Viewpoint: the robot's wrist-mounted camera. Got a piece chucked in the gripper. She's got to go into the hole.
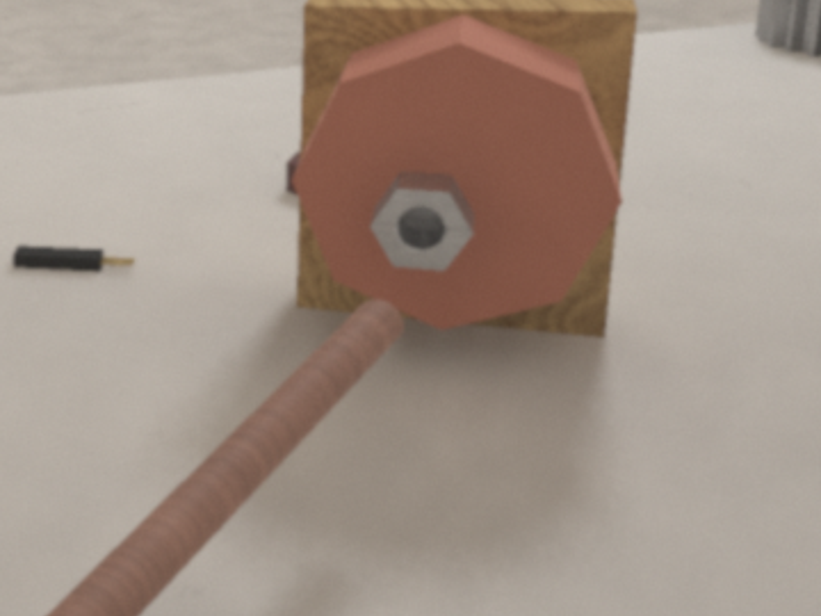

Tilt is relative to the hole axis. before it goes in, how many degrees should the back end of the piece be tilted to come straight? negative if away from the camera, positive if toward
+4°
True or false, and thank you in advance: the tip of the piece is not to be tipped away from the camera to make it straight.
False
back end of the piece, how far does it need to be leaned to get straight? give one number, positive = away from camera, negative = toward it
-4°
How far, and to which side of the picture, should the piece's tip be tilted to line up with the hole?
16° to the left
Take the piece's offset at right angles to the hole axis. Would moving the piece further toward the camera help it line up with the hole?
Yes
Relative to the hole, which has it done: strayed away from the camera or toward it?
away
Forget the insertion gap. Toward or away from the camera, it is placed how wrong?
Too far away from the camera
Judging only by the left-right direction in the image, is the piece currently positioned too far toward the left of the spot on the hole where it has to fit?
Yes
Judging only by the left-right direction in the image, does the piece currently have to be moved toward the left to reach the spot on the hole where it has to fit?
No
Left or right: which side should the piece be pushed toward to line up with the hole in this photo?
right
